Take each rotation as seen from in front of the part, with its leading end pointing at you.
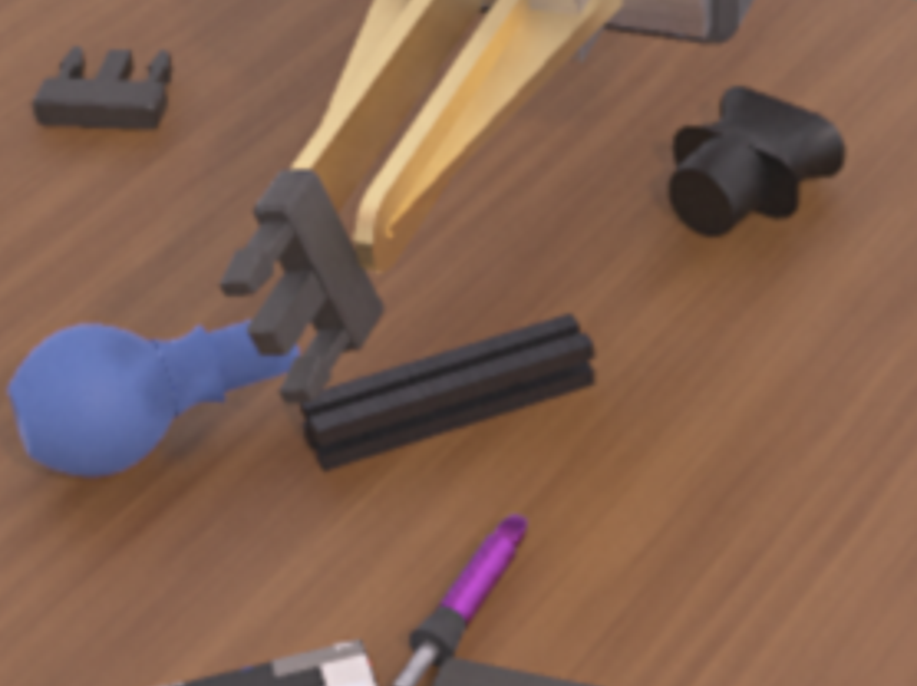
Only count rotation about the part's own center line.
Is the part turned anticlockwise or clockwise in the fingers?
anticlockwise
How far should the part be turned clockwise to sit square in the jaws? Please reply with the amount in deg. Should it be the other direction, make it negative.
17
